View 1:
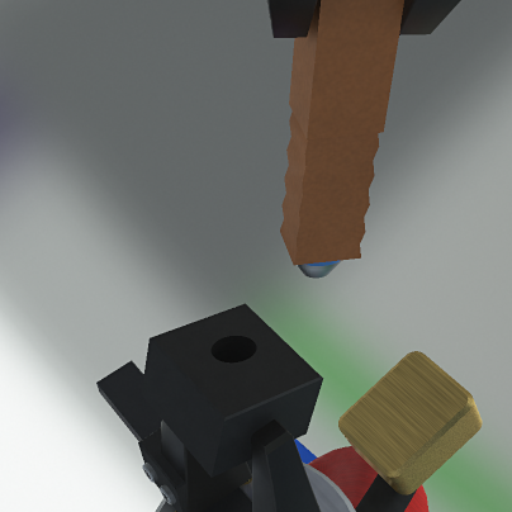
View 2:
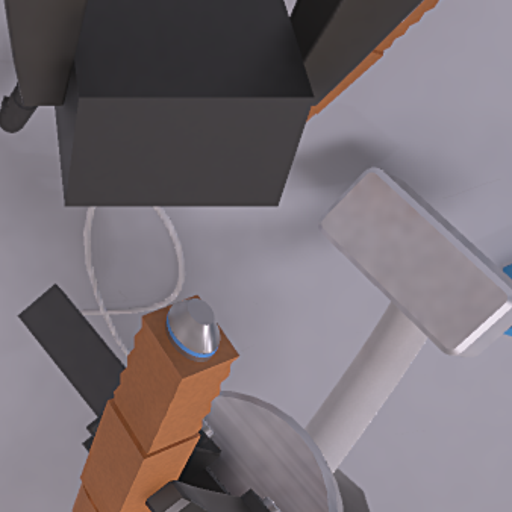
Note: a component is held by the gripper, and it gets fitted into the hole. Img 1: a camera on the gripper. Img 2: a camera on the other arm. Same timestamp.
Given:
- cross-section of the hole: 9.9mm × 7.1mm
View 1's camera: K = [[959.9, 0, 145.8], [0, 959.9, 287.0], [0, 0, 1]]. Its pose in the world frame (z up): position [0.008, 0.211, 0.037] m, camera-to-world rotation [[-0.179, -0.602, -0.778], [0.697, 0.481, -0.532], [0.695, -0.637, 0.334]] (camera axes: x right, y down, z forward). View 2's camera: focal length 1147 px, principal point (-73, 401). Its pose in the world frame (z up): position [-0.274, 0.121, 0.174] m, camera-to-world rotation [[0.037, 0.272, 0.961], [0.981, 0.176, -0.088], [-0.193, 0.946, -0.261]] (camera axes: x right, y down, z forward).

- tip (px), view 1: (316, 271)
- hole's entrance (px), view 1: (233, 348)
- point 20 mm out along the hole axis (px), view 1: (251, 268)
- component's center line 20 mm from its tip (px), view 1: (328, 175)
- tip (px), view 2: (200, 311)
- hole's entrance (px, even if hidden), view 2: (143, 145)
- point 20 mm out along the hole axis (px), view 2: (121, 260)
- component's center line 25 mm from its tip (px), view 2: (161, 401)
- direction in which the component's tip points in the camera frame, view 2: [0.04, -0.49, -0.87]
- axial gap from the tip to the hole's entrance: 25.9 mm
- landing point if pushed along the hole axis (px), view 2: (242, 168)
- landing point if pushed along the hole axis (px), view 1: (286, 378)
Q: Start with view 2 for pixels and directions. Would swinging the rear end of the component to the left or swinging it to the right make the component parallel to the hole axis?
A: right
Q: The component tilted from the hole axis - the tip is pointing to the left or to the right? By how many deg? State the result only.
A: 4.3° right
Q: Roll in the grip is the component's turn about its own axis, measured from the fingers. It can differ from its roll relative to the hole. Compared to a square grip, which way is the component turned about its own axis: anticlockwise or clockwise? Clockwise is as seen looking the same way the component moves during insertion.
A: anticlockwise
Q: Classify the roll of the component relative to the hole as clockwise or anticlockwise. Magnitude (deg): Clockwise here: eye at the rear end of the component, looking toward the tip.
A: 25.1° clockwise
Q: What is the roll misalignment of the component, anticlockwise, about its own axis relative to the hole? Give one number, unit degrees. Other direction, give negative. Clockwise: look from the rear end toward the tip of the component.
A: -25.1
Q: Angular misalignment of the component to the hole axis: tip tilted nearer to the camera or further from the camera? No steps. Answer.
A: nearer
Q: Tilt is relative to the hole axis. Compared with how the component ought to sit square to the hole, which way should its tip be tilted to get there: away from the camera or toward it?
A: Away from the camera
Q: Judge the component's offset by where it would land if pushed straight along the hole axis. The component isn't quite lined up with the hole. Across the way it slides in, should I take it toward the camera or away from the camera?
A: away
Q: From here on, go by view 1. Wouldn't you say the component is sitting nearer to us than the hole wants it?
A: Yes
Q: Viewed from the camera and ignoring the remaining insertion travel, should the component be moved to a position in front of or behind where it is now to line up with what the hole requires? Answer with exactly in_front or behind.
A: behind
